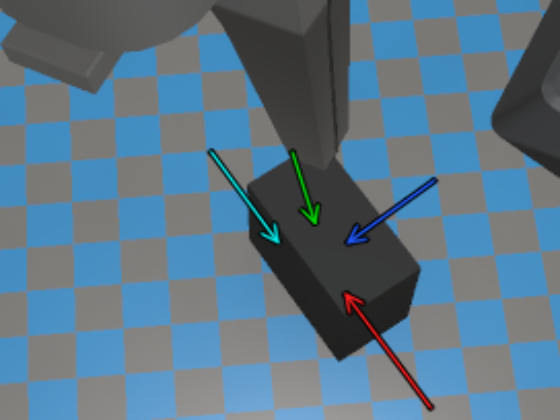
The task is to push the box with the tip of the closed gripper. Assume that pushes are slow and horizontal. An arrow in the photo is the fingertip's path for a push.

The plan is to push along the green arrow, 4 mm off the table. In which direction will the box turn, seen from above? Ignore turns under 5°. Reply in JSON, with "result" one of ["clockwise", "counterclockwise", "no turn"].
{"result": "no turn"}
